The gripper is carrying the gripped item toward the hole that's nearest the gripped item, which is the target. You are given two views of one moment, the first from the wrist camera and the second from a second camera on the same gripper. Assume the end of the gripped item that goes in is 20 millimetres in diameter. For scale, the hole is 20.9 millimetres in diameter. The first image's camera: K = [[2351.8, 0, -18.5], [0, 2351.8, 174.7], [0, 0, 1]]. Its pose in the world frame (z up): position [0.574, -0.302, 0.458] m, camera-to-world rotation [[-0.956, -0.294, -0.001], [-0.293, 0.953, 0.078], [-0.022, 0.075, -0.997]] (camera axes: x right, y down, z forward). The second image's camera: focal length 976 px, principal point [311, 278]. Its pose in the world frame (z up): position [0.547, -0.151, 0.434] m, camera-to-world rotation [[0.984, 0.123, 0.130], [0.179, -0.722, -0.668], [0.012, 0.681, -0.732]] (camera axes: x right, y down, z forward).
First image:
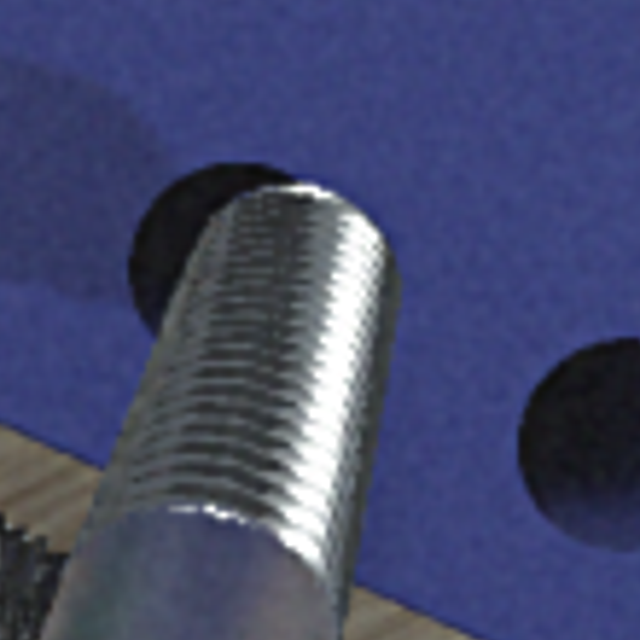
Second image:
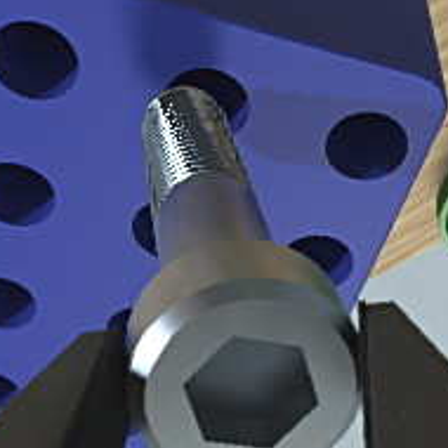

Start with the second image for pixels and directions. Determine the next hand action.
Swing the gripped item's tail end 7 degrees left and 19 degrees farther from the camera, pivoting on its tip. Move the gripped item 5 mm right and 1 mm closer to the camera. Then guide it straight in.
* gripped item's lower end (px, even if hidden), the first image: [295, 279]
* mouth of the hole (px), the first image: [236, 269]
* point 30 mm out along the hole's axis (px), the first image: [267, 310]
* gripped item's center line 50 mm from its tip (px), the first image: [221, 540]
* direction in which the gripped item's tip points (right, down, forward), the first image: [0.23, -0.34, 0.91]
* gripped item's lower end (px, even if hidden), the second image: [184, 126]
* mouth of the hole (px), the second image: [206, 105]
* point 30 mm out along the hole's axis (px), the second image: [197, 181]
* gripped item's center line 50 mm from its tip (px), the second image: [203, 200]
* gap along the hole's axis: 8 mm
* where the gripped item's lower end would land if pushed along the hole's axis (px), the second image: [186, 107]
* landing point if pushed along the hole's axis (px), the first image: [286, 270]
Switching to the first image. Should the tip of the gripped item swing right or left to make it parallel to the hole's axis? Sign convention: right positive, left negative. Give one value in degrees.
-12
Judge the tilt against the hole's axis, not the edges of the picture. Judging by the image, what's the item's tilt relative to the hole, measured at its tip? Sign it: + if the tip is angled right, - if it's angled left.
12°
